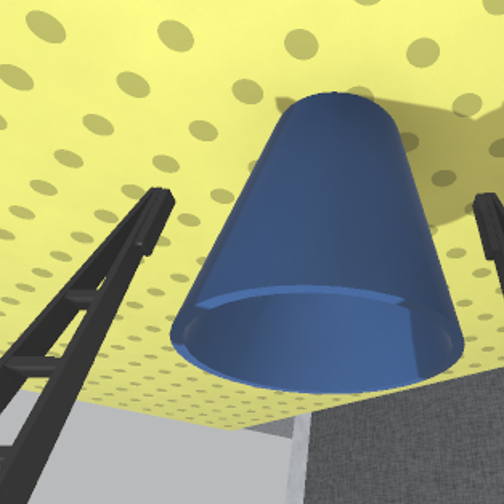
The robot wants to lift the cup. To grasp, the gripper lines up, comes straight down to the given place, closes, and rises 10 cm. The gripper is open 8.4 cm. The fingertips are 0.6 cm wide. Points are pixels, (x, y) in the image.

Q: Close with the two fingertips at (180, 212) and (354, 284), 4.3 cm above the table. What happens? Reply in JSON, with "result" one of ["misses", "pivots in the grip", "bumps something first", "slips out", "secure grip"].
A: {"result": "slips out"}
